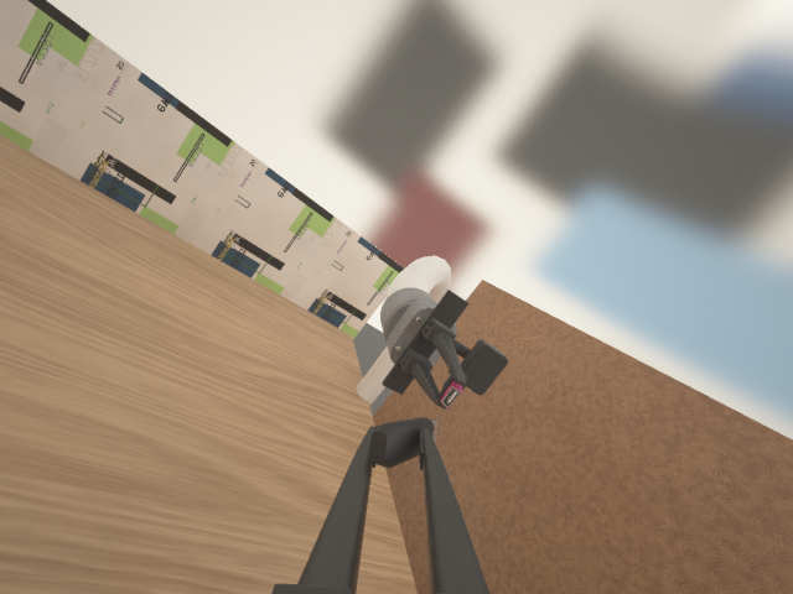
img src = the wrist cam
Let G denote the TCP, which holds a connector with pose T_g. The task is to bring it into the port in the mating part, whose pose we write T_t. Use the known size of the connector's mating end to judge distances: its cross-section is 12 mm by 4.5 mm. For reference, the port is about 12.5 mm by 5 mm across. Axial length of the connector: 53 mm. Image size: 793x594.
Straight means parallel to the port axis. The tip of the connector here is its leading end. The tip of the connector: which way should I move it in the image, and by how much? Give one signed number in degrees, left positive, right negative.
18°
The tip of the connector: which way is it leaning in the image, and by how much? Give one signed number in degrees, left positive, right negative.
-18°
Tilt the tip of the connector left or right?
Left
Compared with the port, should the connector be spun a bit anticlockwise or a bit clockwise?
clockwise
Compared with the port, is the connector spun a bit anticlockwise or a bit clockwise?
anticlockwise
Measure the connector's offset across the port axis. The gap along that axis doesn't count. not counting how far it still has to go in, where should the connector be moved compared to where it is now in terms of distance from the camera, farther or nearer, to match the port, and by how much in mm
nearer, 2 mm
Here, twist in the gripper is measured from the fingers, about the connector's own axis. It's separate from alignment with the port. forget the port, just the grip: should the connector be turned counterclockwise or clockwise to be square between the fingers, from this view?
counterclockwise
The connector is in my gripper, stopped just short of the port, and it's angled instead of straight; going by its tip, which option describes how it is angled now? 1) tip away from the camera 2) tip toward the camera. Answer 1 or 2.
1
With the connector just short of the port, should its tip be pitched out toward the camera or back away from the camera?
Out toward the camera
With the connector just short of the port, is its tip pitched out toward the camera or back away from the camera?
Back away from the camera
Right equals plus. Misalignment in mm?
-4 mm
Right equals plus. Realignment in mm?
4 mm
